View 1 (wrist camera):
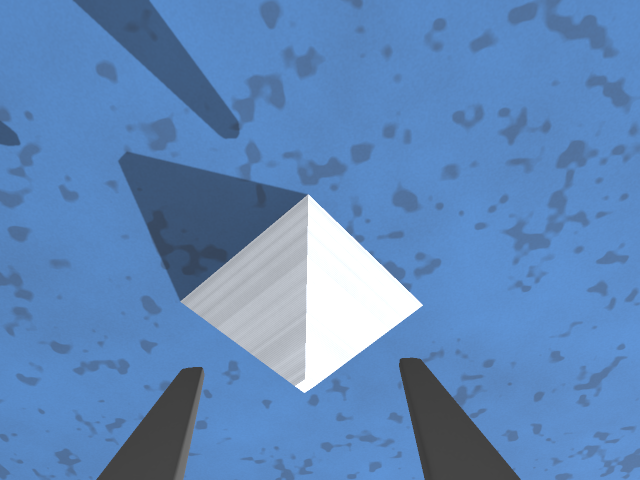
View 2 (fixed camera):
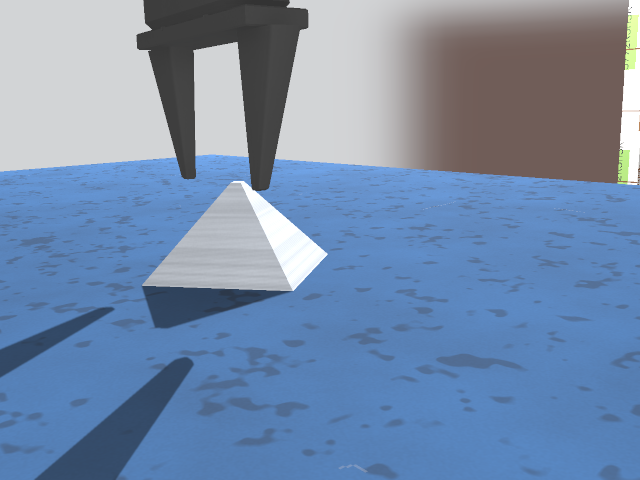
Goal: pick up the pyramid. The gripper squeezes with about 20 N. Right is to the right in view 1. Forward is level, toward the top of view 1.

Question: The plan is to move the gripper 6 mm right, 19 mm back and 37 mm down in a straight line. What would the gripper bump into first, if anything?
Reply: The pyramid
